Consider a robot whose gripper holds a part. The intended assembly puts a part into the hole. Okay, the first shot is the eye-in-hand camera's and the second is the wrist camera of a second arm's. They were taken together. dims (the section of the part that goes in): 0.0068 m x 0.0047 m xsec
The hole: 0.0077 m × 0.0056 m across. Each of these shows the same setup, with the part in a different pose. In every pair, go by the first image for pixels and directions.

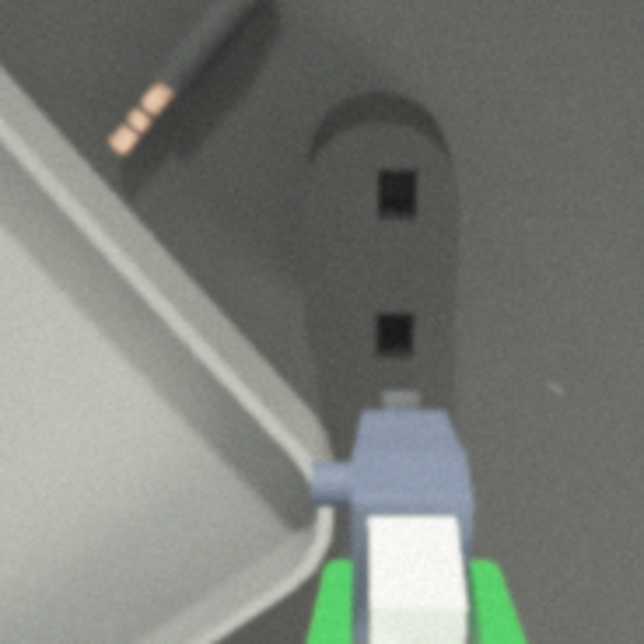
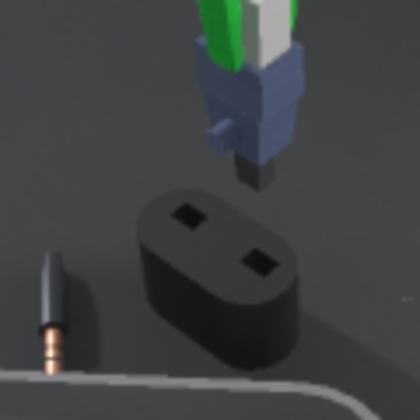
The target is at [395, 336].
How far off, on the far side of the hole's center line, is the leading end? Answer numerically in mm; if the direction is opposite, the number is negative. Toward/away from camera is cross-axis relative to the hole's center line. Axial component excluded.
0.0

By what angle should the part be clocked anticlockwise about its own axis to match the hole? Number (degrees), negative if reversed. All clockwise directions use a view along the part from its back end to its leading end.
0

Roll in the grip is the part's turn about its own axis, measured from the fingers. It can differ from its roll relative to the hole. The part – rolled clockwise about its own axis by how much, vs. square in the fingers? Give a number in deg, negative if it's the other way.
0

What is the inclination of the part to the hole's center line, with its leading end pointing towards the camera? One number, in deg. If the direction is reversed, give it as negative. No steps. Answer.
0

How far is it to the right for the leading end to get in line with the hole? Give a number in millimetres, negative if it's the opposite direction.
0.0

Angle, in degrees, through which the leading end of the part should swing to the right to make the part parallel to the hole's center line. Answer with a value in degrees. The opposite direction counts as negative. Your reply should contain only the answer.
0

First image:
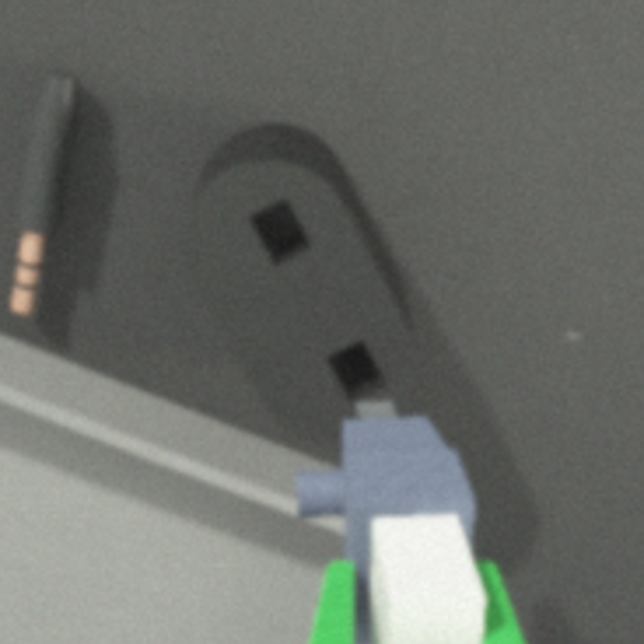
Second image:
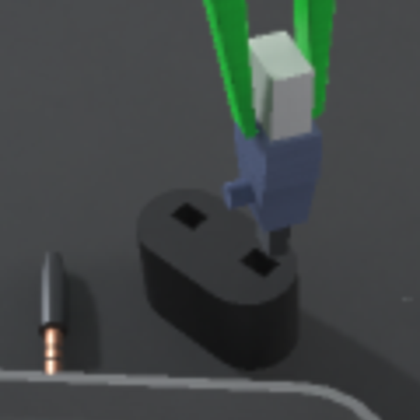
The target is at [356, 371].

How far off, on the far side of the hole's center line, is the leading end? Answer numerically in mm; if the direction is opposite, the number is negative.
+4.0

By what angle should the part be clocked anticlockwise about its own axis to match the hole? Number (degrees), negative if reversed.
+27

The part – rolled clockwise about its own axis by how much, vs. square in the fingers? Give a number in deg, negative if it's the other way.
0

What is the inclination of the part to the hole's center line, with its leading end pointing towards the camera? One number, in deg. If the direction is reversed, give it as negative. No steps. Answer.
-1

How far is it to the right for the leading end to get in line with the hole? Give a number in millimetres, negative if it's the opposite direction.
-1.7

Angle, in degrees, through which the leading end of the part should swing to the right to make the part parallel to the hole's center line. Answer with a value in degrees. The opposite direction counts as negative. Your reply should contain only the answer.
+4

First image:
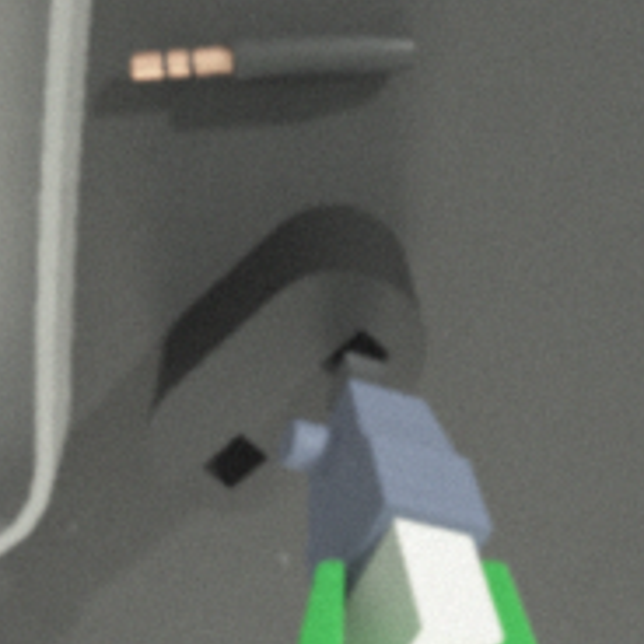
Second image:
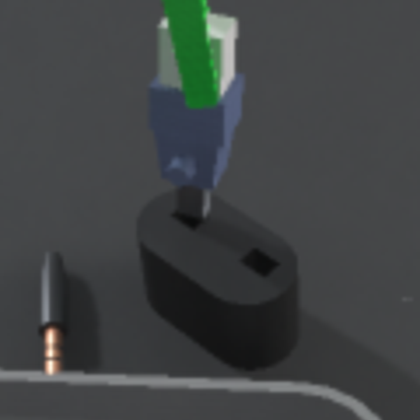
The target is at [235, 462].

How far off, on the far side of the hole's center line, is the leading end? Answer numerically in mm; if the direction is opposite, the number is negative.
-14.2

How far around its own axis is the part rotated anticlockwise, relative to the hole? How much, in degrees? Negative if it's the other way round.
+23

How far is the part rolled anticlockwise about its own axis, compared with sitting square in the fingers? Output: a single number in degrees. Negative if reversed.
-24

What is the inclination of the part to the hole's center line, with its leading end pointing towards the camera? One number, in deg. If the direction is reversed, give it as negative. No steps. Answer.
+5

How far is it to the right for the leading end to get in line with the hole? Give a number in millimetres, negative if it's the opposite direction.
-15.7

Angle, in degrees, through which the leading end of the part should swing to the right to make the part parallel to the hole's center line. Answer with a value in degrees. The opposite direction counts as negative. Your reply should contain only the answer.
+5

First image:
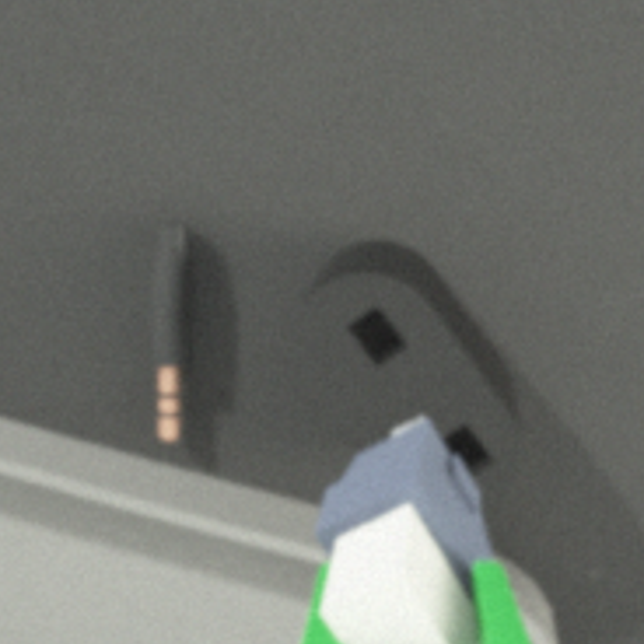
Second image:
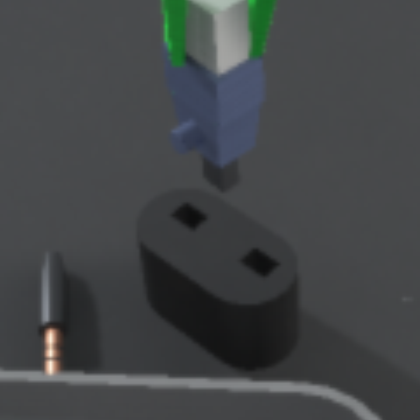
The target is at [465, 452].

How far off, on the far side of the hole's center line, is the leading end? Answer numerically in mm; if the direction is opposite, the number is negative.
-8.8

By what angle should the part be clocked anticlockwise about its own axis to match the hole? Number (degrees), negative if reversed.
+6

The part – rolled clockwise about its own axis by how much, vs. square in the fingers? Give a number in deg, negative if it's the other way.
-31

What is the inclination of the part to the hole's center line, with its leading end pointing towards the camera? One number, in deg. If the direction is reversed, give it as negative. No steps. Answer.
0

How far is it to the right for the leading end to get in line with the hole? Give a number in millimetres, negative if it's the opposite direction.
+6.3

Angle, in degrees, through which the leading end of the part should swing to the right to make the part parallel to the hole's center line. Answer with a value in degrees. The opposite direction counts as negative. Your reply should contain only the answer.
0

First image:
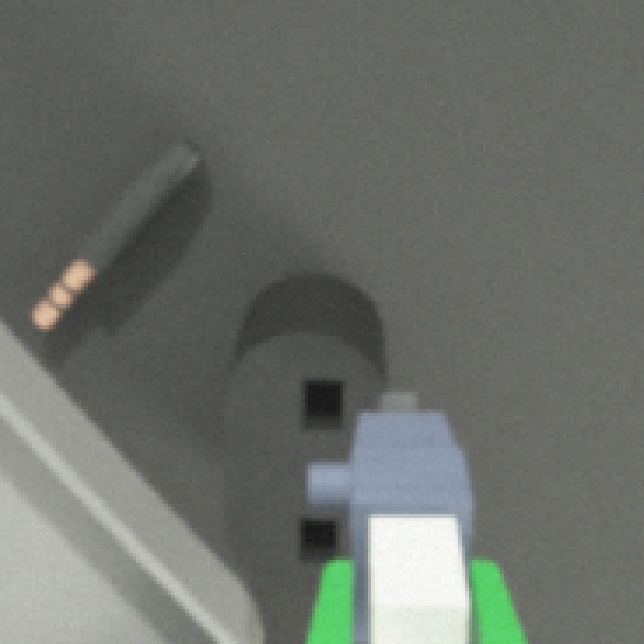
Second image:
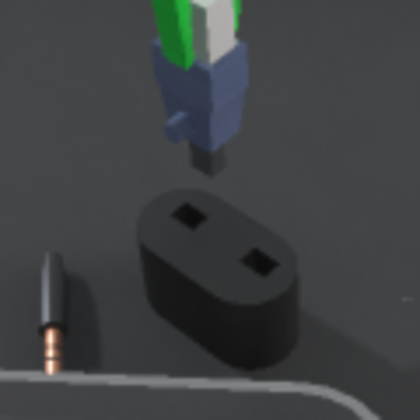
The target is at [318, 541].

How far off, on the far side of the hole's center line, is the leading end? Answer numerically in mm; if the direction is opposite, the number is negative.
-24.3

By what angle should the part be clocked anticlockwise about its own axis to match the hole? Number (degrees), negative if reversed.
-2

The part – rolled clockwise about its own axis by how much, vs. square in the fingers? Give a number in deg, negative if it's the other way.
0

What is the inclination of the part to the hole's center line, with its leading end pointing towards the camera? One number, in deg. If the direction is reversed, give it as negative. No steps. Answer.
-1

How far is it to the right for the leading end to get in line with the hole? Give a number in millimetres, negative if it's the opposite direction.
-10.6

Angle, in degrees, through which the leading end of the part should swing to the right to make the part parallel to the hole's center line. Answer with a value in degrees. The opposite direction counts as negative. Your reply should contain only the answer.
+1

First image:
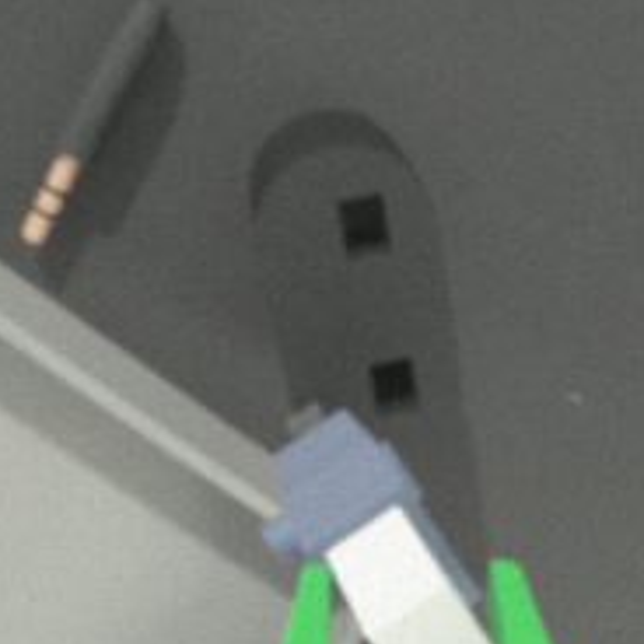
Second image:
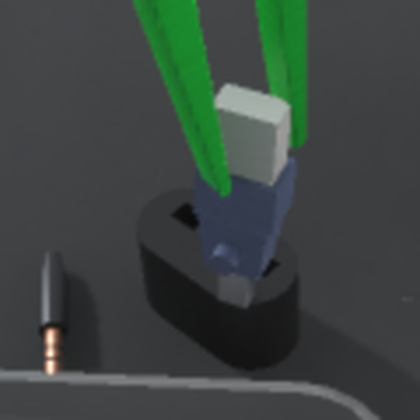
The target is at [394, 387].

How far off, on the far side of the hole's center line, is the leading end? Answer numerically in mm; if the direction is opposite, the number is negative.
+2.7

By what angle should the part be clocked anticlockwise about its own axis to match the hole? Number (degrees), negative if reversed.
-21

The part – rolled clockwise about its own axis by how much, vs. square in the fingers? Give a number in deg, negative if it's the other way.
-31

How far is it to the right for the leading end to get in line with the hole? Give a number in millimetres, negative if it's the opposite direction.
+11.6

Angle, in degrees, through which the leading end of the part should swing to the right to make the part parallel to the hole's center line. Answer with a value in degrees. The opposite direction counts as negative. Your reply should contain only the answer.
+9
